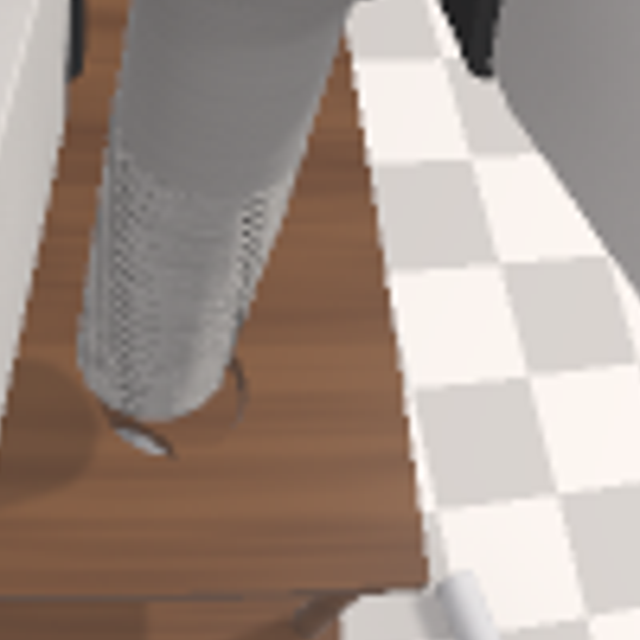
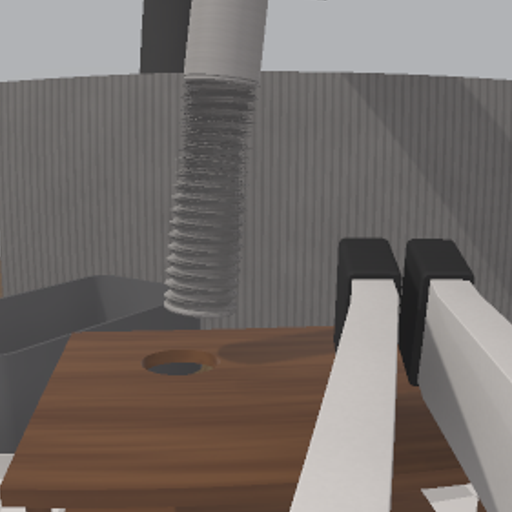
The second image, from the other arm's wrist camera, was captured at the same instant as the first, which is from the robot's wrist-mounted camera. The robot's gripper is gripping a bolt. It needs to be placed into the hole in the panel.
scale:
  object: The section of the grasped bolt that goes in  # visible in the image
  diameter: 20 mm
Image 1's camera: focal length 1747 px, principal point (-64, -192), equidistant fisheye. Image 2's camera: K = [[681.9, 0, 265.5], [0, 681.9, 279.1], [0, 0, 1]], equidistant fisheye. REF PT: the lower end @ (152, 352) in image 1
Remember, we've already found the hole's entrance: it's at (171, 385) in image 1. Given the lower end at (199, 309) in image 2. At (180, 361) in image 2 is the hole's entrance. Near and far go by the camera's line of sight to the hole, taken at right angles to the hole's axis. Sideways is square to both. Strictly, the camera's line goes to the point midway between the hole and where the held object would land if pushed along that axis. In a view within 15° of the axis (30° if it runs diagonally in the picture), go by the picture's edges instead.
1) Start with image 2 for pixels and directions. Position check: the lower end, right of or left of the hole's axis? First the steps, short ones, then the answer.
Lower end at (199, 309), hole at (180, 361)
Gap along the axis ≈ 14.0 mm
Pushed straight in, it lands at (200, 359)
Its miss has a component of 20.7 px right
Scale that way ≈ 3.73 px/mm
Offset = 20.7 / 3.73 = 5.5 mm
Answer: Right
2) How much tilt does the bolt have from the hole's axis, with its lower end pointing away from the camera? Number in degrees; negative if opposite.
-1
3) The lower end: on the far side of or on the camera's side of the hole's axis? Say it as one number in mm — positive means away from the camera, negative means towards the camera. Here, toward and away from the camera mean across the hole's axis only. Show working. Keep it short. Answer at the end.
Image 2: lower end at (199, 309), hole at (180, 361)
Image 1: lower end at (152, 352), hole at (171, 385)
Let g be the gap along the axis, d the offset away from image 2's camera, and s the offset to the right in image 2
s ≈ 5.6 mm
In image 2 it looks 13.6 mm out along the axis: 0.94 g + 0.33 d - 0.01 s = 13.6
In image 1 it looks 2.6 mm out along the axis: 0.44 g - 0.79 d - 0.43 s = 2.6
Solving: g = 14.0 mm, d = 1.5 mm
Answer: +1.5
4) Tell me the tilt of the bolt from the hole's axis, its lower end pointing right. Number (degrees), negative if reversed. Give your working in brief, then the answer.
Lower end at (199, 309)
50 mm back along its center line: (217, 118)
If it were straight, that would be at (198, 117)
The difference has a component of 19.2 px right
At about 3.94 px/mm, that's 19.2 / 3.94 = 4.9 mm
Its top leans asin(4.9 / 50) = 6° that way, so its lower end points left
Answer: -6
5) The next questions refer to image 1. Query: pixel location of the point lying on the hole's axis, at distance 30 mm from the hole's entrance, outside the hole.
(222, 288)
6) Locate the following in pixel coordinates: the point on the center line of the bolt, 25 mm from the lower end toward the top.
(174, 267)
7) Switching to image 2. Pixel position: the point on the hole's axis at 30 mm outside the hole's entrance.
(177, 250)
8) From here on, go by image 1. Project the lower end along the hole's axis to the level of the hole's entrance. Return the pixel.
(131, 394)
